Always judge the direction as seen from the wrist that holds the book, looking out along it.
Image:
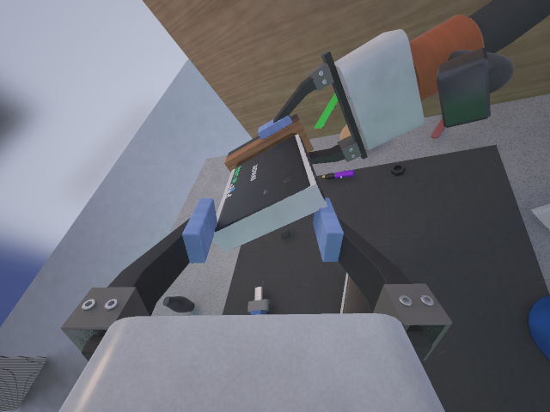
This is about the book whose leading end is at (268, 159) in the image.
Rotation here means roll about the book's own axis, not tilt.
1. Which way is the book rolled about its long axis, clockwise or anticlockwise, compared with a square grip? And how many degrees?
29 deg anticlockwise

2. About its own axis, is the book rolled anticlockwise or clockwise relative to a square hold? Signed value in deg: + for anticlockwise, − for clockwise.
29
